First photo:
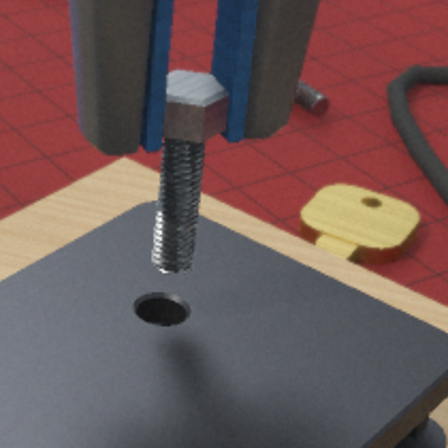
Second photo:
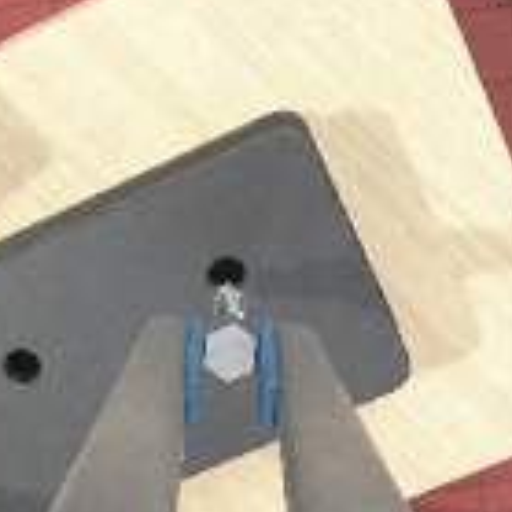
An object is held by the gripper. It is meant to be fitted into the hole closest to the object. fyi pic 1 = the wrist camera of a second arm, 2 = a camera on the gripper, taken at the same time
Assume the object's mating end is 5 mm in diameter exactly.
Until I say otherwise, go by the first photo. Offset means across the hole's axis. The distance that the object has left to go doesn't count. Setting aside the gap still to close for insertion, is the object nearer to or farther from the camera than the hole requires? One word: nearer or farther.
nearer
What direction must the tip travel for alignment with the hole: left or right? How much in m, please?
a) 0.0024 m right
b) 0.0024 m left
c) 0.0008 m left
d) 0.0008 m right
c
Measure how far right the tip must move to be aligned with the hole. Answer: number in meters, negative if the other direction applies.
-0.0008
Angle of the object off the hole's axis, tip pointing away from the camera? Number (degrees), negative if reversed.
-0.2
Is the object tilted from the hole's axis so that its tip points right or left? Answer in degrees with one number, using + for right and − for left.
-0.3
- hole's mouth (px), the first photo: x=161, y=308
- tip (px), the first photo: x=172, y=264
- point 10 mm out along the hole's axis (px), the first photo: x=167, y=238
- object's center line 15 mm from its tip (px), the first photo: x=183, y=152
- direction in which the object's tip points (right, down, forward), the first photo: [-0.04, 0.91, 0.41]
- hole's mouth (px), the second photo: x=227, y=276
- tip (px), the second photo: x=228, y=298
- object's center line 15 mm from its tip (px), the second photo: x=229, y=332
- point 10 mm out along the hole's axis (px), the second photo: x=227, y=297
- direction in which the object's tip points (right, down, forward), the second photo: [0.03, -0.33, 0.94]
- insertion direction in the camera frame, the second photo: [0.03, -0.33, 0.94]
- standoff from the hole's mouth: 0.0070 m
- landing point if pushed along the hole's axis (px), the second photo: x=228, y=283
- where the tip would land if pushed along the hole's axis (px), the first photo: x=168, y=314
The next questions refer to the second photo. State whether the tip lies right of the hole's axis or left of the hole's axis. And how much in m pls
0.0003 m right
